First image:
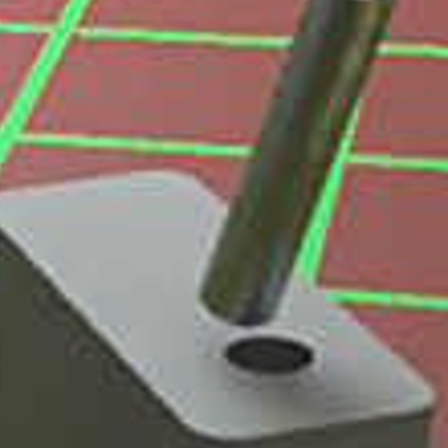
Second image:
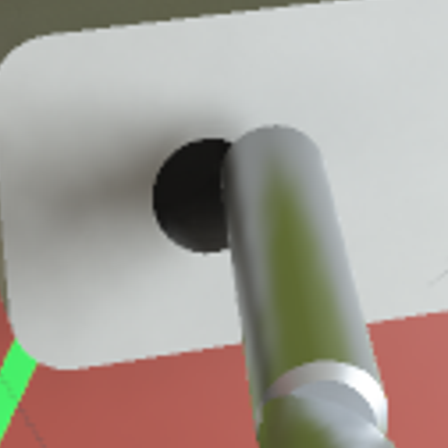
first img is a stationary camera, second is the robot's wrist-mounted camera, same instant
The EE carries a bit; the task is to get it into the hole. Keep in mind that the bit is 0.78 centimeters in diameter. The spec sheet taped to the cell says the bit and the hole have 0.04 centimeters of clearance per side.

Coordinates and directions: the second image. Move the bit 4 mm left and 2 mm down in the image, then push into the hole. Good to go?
No. Swing the bit's rear end 6.8 degrees right and 14.4 degrees up in the image, pivoting on its leading end. Then make that move, and slide it straight in.
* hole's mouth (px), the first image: x=269, y=354
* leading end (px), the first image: x=234, y=310
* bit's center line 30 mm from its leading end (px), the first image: x=339, y=32
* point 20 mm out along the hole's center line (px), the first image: x=280, y=161
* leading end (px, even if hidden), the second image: x=272, y=170
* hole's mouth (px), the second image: x=209, y=195
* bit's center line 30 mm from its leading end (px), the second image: x=313, y=378
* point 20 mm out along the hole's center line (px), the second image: x=262, y=251
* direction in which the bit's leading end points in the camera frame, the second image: [-0.11, -0.23, 0.97]
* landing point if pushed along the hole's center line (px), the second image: x=263, y=163
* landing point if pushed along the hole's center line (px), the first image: x=232, y=339
